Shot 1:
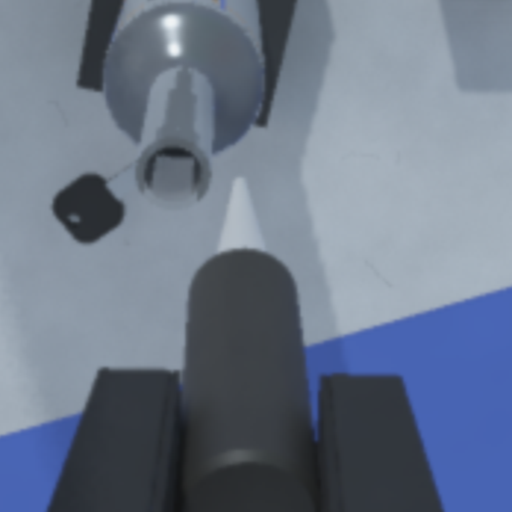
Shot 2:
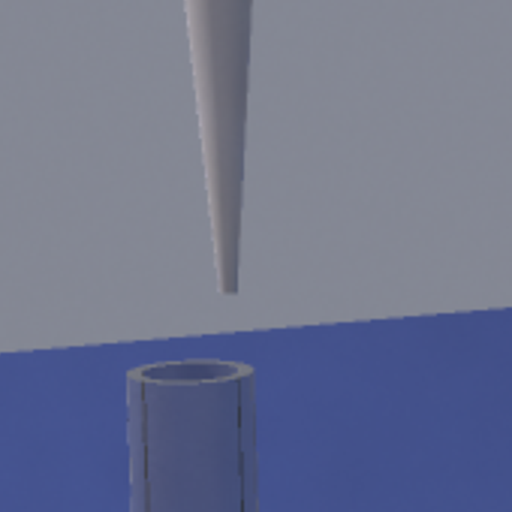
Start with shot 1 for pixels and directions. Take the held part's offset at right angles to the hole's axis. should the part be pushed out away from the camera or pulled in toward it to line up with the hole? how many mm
pushed out away from the camera, 1.5 mm

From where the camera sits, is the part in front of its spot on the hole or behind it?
in front

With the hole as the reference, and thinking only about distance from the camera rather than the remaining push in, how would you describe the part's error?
Closer to the camera than the target

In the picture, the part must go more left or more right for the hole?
More left

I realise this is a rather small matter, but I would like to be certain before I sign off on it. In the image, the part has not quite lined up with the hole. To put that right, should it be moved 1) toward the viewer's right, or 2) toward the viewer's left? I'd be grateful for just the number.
2
